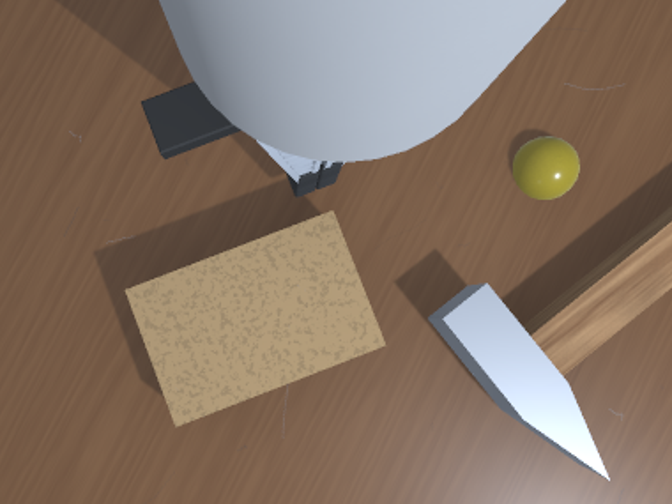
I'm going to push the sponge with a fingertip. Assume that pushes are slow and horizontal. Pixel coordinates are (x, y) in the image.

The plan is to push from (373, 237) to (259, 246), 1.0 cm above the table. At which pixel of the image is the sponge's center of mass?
(256, 317)

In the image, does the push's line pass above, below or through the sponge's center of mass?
Above it

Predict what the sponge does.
It slides, and turns counterclockwise by about 25° (seen from above).
